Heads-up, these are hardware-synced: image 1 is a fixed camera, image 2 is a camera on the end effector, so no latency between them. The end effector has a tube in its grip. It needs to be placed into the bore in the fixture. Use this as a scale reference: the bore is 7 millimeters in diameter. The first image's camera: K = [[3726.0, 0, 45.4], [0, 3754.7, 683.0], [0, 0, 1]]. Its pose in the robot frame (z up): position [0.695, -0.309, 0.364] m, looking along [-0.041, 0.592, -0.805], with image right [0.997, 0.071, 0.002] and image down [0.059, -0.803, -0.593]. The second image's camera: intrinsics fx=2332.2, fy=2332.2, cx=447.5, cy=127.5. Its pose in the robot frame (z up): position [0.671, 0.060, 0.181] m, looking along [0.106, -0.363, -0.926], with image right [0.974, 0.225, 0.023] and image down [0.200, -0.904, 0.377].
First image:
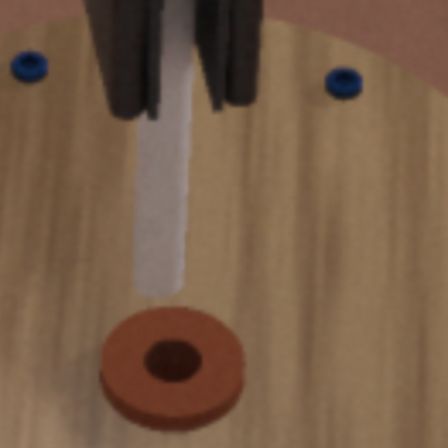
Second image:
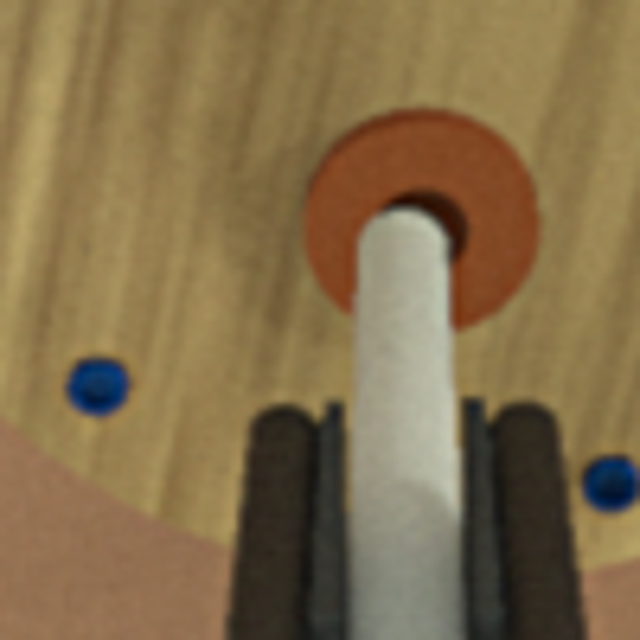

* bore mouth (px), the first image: (172, 360)
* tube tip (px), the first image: (157, 279)
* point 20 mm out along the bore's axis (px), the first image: (177, 246)
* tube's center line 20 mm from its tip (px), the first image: (162, 160)
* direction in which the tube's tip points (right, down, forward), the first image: [0.00, 0.59, 0.80]
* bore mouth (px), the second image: (421, 232)
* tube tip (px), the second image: (401, 251)
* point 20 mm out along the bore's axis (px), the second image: (425, 359)
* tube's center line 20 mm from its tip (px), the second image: (403, 390)
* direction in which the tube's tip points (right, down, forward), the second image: [-0.02, -0.38, 0.93]
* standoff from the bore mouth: 10.7 mm
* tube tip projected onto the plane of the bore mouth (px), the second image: (401, 188)
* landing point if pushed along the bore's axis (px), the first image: (155, 340)
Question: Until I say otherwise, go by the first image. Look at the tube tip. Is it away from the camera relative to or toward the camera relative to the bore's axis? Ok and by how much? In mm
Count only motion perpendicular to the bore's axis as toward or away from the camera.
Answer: away, 3.2 mm
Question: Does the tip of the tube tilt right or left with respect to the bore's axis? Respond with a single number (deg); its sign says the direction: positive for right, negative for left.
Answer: 0
